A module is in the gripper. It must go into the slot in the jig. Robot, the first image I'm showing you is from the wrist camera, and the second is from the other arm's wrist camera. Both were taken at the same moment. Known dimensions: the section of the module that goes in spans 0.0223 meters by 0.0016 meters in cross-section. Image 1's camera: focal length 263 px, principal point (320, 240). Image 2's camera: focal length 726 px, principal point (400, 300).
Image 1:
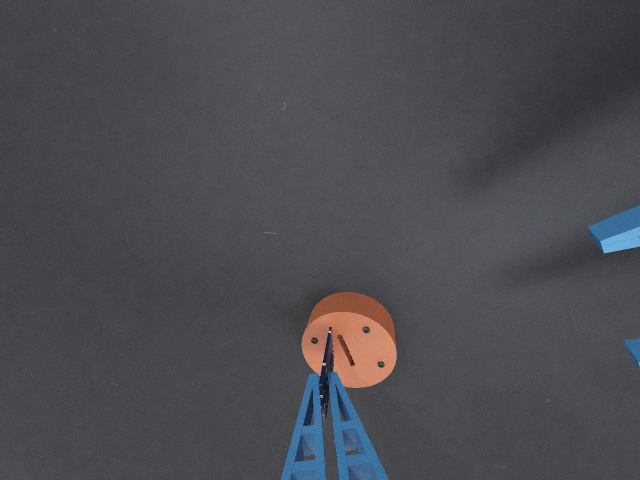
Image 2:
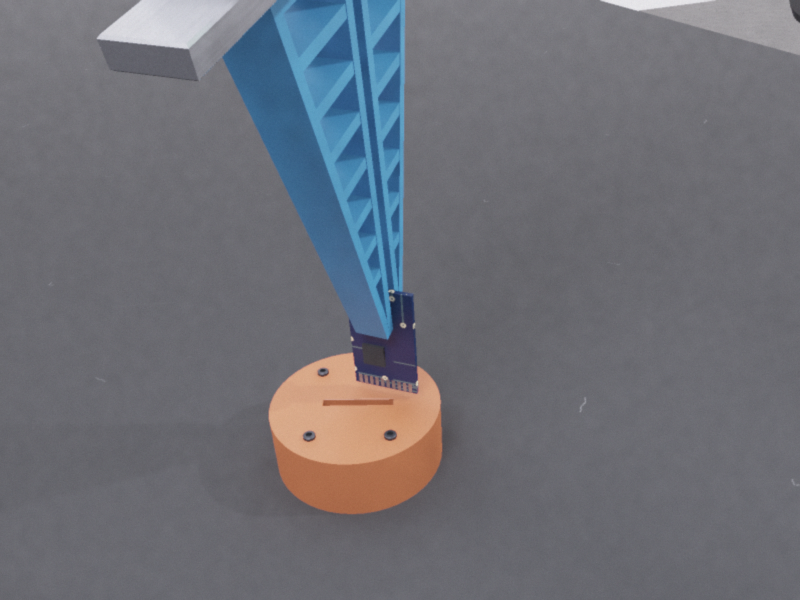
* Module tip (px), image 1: (331, 342)
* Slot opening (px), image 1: (346, 350)
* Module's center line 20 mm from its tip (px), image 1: (327, 369)
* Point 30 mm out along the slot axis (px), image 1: (339, 394)
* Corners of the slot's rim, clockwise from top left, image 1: (336, 335), (341, 334), (355, 365), (350, 366)
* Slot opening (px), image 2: (358, 402)
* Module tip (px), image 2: (387, 386)
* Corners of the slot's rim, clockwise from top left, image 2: (323, 399), (393, 398), (392, 404), (322, 405)
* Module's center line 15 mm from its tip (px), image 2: (384, 352)
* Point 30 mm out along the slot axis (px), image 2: (350, 328)
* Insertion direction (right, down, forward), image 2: [0.05, 0.85, 0.53]
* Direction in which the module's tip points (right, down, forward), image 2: [0.06, 0.82, 0.57]
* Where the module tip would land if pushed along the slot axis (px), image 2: (387, 392)
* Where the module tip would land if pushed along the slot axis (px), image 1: (332, 339)
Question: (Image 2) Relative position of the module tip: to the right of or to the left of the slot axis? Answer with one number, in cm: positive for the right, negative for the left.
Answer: 1.03
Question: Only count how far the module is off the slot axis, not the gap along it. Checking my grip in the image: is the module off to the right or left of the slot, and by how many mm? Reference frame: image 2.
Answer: Right, 10.3 mm
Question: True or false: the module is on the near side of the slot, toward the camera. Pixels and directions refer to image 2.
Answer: False
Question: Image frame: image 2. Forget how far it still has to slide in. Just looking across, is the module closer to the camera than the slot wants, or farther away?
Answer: farther away
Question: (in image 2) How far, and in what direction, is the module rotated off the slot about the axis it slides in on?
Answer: 19 degrees clockwise
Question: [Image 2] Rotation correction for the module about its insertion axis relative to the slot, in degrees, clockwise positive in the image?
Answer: -19
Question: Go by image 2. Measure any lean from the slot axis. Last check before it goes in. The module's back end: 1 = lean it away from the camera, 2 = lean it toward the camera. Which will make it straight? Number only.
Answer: 1
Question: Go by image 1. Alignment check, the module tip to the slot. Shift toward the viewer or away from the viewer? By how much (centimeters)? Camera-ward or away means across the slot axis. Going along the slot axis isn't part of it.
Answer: Away, 0.59 cm
